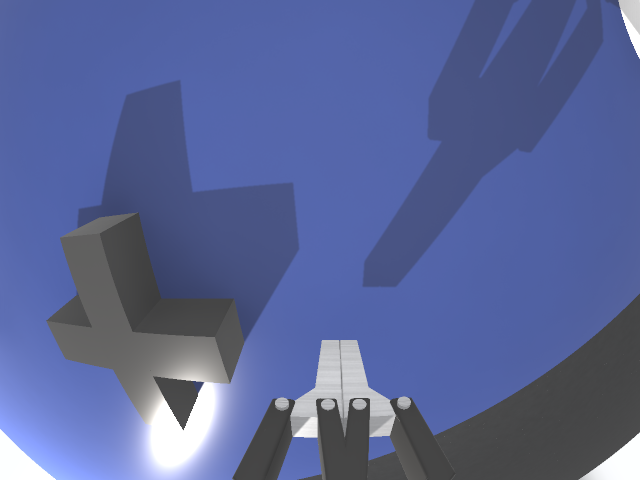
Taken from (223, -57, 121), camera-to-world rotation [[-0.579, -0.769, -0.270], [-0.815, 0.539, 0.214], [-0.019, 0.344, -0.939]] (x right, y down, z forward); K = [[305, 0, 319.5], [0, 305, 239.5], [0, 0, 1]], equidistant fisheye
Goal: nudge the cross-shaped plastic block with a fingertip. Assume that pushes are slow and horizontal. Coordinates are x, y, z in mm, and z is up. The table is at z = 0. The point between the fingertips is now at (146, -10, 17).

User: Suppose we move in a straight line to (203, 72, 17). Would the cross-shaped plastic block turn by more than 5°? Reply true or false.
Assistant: false

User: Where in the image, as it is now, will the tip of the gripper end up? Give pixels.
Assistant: (139, 337)

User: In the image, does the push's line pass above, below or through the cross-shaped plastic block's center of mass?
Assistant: Through it
